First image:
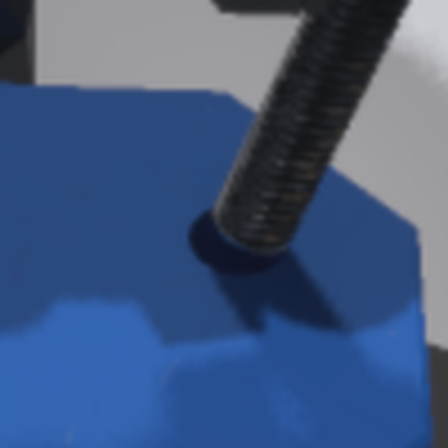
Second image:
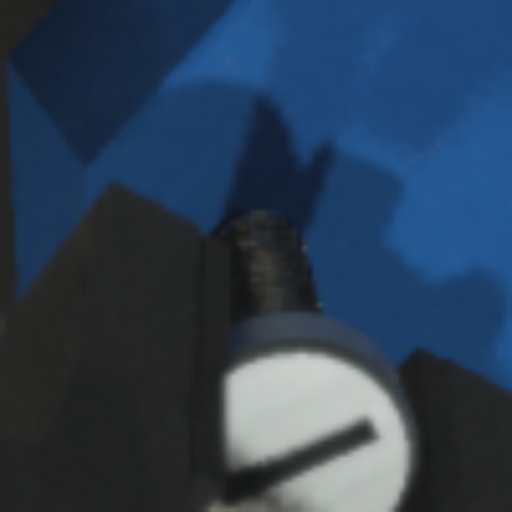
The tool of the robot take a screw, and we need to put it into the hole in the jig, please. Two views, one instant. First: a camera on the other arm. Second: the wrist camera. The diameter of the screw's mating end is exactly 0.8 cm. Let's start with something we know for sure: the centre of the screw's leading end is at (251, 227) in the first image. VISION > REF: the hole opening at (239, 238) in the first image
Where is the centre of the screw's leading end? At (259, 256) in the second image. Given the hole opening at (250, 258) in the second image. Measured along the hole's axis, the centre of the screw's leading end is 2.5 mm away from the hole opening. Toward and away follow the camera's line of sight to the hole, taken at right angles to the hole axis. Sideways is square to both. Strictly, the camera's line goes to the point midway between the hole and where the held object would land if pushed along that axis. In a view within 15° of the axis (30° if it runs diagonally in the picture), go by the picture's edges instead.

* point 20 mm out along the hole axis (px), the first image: (247, 77)
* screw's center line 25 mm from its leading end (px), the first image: (352, 16)
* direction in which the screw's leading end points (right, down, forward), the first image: [-0.31, 0.77, 0.56]
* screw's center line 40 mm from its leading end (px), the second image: (293, 451)
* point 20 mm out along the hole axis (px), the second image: (341, 369)
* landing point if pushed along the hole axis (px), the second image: (249, 244)
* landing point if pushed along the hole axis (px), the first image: (249, 246)

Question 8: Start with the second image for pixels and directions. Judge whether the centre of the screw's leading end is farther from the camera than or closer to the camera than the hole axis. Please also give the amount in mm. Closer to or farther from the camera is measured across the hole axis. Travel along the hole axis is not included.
closer, 1 mm

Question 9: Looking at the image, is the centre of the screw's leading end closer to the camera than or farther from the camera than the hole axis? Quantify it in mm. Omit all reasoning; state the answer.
closer, 1 mm

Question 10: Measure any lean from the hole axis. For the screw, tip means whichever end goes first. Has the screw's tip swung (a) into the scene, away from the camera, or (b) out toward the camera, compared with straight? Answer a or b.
a

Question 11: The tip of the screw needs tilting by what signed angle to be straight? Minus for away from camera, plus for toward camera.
+17°

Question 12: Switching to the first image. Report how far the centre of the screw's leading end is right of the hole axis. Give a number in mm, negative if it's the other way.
1

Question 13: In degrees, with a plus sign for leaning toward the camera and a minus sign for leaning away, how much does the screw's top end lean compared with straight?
-7°

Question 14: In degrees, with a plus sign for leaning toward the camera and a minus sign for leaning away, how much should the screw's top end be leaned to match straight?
+7°

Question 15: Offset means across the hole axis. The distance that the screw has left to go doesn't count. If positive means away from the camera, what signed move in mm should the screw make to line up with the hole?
+1 mm

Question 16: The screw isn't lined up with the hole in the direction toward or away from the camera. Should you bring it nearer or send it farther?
Farther
